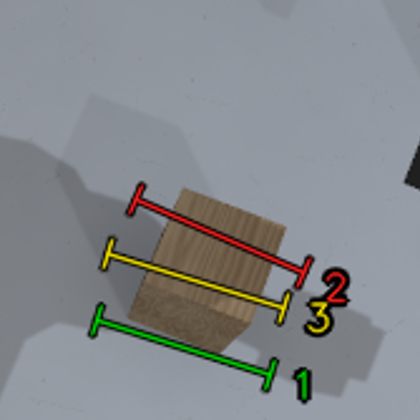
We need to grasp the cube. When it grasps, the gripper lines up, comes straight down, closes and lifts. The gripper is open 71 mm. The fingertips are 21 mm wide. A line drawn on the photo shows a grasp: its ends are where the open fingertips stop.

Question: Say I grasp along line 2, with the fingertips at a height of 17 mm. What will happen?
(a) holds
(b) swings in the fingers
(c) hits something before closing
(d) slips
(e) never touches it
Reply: a
